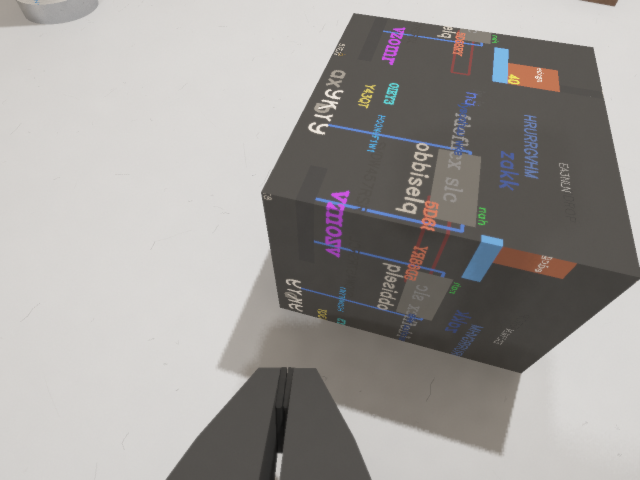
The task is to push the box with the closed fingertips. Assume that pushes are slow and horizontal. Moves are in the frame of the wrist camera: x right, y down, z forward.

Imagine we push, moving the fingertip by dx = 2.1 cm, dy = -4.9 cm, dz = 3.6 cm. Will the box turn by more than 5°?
Yes

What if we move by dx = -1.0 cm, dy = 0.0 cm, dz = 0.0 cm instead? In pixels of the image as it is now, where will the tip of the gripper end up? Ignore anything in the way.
[254, 388]
